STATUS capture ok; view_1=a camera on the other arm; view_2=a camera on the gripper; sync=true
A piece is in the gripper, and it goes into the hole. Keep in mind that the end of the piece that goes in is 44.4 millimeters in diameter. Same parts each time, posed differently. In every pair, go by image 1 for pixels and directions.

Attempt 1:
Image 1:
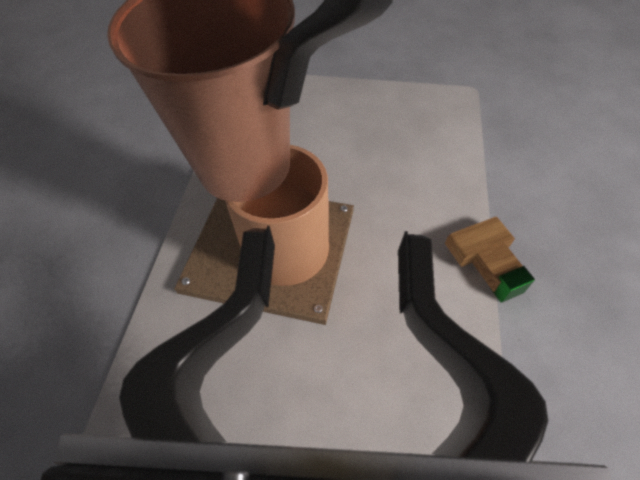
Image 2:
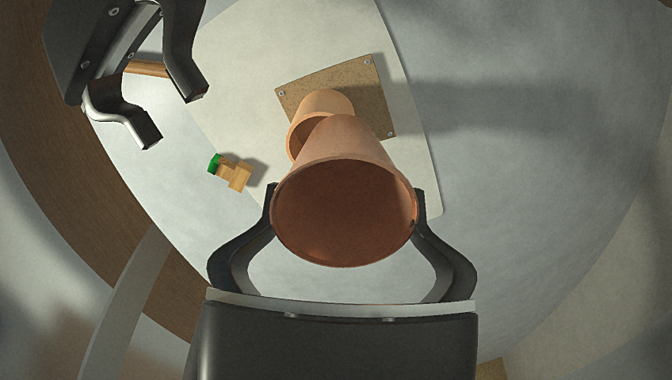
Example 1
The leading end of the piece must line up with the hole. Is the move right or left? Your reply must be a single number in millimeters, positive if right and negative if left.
13.2
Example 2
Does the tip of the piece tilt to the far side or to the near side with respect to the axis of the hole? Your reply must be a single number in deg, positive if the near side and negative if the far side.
-1
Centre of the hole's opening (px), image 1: [275, 180]
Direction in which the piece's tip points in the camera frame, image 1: [0.04, 0.53, 0.85]
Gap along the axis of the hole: 7.0 mm

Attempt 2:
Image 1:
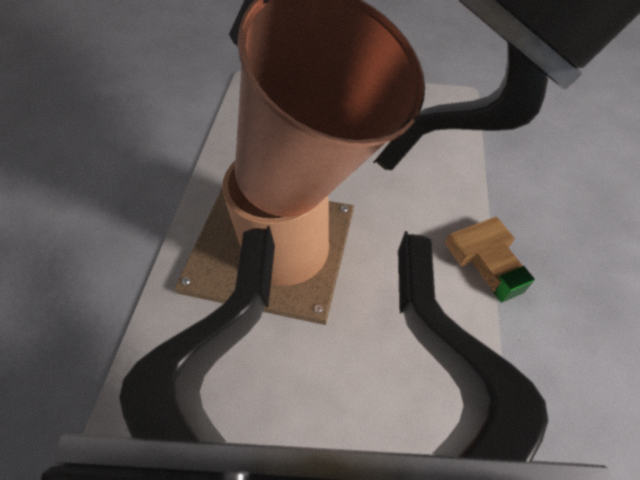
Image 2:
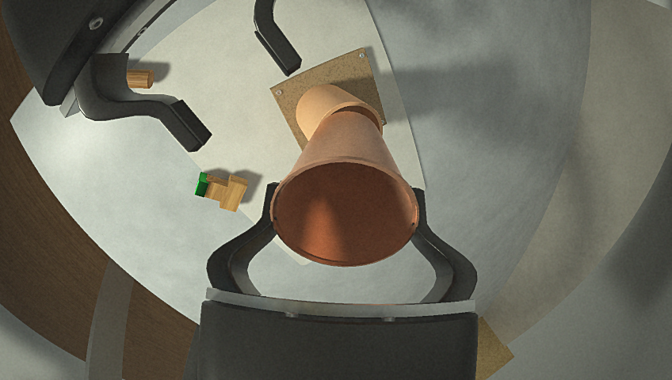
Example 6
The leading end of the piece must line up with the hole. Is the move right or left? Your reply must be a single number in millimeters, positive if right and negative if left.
-3.9
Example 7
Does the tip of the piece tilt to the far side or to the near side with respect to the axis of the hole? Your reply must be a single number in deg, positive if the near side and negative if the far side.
-15
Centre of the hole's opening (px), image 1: [275, 180]
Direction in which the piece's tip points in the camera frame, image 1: [-0.32, 0.36, 0.88]
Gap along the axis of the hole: 8.8 mm

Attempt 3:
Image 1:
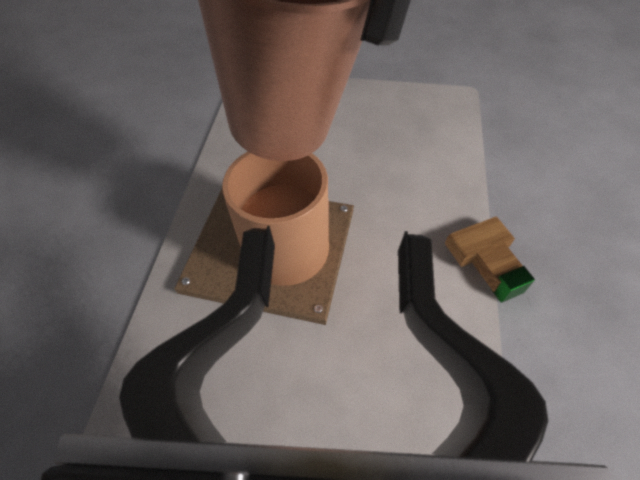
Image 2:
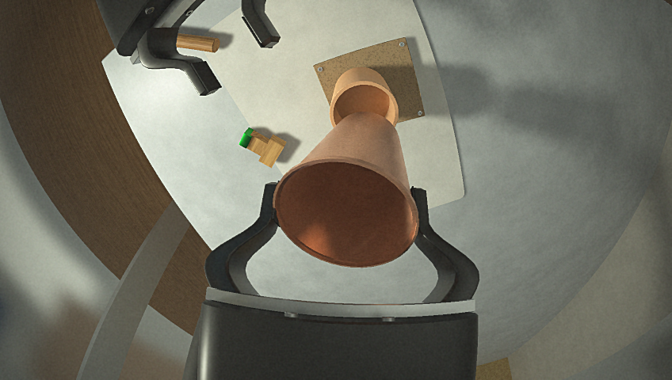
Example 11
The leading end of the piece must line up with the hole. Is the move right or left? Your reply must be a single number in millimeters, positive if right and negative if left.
-5.9
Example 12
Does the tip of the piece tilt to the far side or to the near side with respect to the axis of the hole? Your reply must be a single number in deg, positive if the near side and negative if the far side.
-6
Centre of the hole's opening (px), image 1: [275, 180]
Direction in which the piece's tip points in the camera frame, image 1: [-0.13, 0.47, 0.87]
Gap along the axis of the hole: 30.6 mm

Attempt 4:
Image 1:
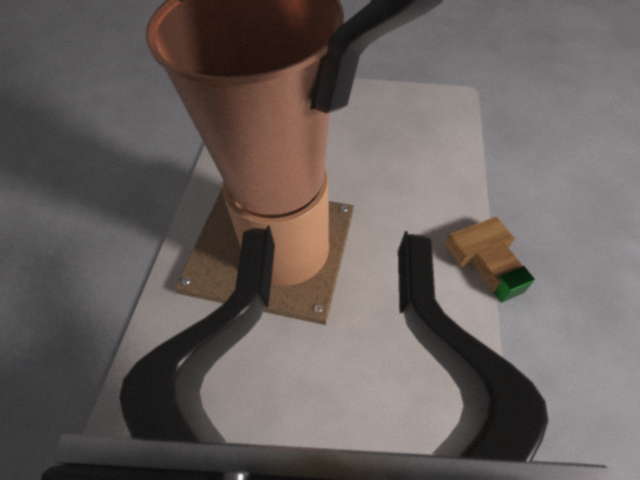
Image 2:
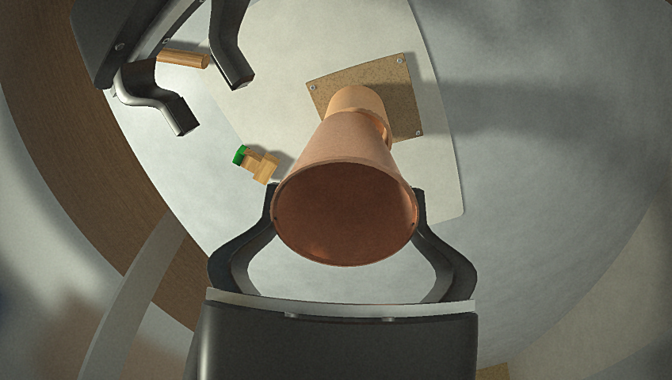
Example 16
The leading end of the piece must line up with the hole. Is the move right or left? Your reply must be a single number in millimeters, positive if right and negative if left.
-0.7
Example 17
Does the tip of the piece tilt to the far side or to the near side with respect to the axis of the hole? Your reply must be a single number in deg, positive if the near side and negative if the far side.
1
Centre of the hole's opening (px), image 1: [275, 180]
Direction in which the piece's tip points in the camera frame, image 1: [0.05, 0.56, 0.83]
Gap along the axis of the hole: 10.6 mm
